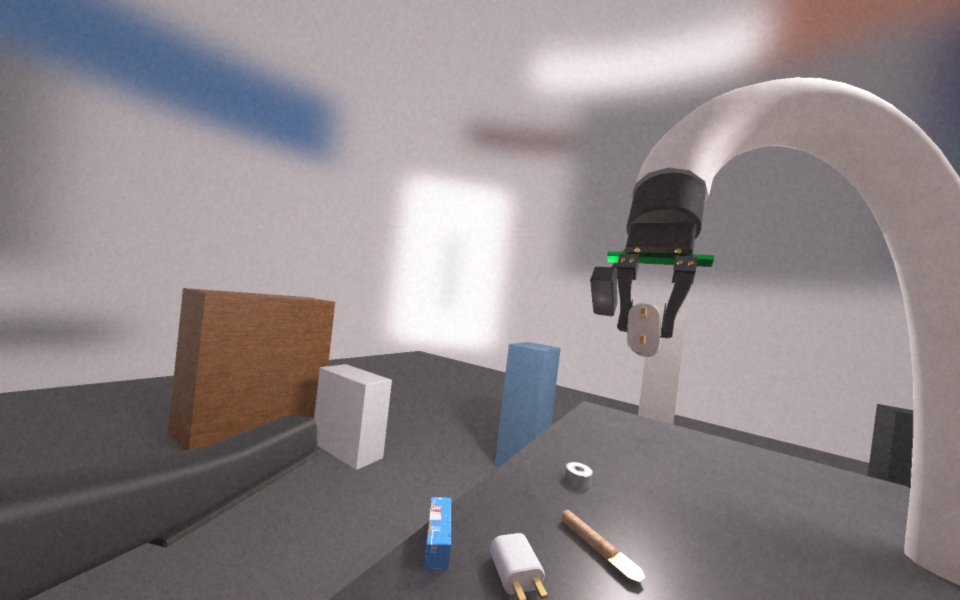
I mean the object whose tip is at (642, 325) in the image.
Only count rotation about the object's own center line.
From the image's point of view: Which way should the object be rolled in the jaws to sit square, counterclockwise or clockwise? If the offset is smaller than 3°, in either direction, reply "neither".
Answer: clockwise
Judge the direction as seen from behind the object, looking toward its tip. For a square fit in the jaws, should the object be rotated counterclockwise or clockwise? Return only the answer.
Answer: counterclockwise
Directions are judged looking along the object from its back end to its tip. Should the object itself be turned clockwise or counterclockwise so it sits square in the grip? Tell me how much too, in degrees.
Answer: counterclockwise, 5°
